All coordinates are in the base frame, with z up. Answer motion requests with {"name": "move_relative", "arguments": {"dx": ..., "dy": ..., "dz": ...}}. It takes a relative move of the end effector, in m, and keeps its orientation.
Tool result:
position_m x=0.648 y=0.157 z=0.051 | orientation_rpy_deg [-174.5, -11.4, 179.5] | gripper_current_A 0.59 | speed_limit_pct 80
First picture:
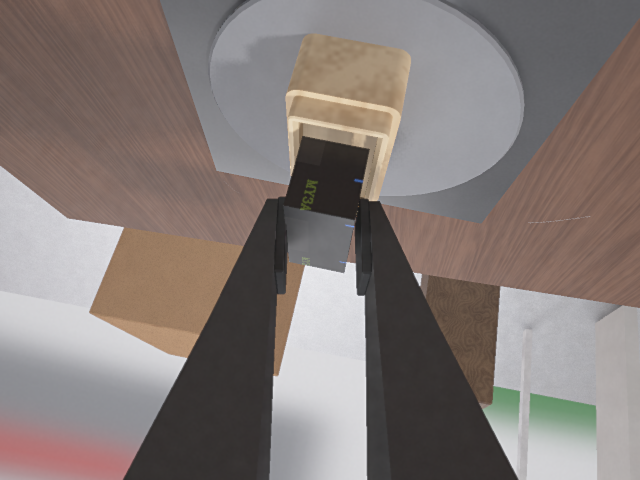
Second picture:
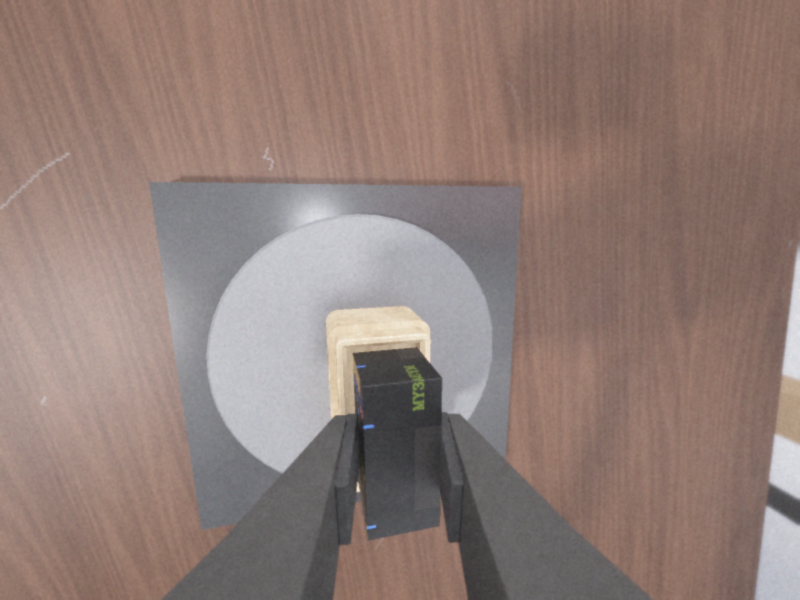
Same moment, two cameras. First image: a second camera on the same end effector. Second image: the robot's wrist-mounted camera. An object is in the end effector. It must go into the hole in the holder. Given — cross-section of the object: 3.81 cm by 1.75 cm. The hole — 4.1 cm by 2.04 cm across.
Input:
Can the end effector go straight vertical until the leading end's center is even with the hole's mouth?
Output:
{"name": "move_relative", "arguments": {"dx": 0.000, "dy": 0.000, "dz": -0.001}}
